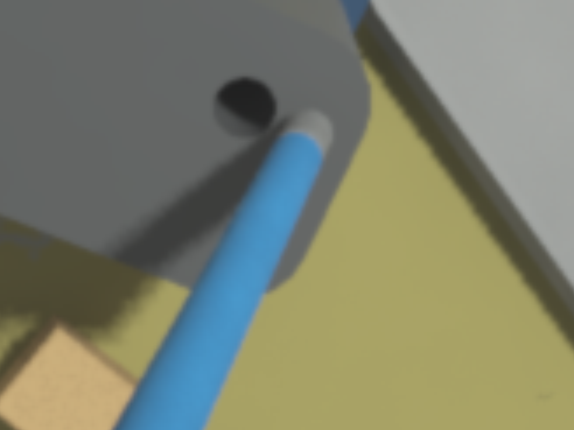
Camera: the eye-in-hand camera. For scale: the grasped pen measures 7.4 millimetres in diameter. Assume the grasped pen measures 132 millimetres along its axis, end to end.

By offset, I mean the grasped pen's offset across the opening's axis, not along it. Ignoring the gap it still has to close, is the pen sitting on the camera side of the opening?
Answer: No
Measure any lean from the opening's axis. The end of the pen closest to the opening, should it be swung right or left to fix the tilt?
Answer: It should be swung left.
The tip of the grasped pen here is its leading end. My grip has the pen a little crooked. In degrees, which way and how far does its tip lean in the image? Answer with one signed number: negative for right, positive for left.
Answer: -11°
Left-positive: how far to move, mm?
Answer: 9.3 mm
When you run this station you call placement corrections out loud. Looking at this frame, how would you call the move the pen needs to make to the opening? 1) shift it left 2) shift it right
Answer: 1
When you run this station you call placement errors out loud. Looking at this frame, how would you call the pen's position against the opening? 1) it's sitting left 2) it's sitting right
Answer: 2
